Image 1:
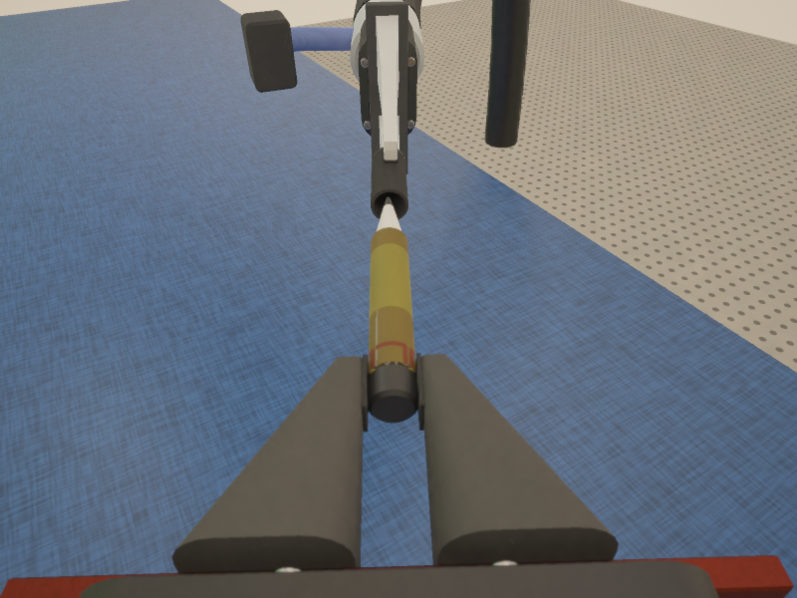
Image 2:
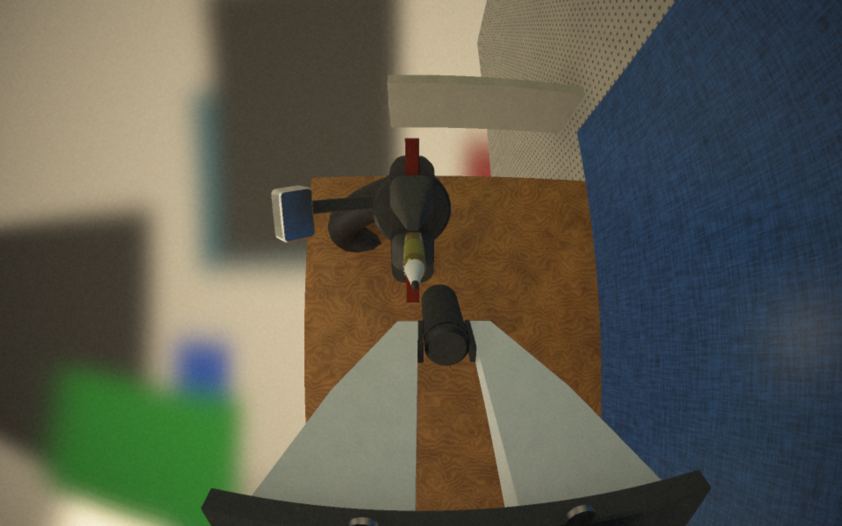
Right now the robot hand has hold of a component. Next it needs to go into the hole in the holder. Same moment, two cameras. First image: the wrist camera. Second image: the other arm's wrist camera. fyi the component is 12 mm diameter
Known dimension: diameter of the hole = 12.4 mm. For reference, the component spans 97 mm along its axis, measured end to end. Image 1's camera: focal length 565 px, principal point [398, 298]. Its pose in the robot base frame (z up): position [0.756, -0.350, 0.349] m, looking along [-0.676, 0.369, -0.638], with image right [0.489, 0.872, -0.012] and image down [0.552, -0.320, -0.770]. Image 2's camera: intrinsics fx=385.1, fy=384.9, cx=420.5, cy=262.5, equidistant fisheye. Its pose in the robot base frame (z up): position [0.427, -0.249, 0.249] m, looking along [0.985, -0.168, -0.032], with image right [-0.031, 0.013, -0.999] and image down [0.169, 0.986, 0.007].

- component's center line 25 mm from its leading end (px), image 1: [389, 237]

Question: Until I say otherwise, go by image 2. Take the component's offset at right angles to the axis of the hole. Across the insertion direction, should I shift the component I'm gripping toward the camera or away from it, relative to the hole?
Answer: I should shift it away from the camera.

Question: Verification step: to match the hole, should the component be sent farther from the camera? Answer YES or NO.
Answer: YES
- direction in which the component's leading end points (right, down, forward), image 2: [0.03, 0.31, -0.95]
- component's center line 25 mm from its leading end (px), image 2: [414, 271]
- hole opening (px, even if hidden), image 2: [439, 300]
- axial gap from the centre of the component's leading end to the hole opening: 11.1 mm
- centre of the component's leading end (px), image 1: [388, 198]
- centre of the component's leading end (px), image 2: [415, 289]
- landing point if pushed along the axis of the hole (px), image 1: [387, 183]
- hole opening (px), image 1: [389, 206]
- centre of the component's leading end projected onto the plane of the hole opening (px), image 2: [415, 299]
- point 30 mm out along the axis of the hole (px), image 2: [434, 275]
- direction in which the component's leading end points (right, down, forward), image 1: [-0.03, -0.64, 0.77]

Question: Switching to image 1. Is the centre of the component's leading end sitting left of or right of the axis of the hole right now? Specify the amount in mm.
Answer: 0.5 mm left
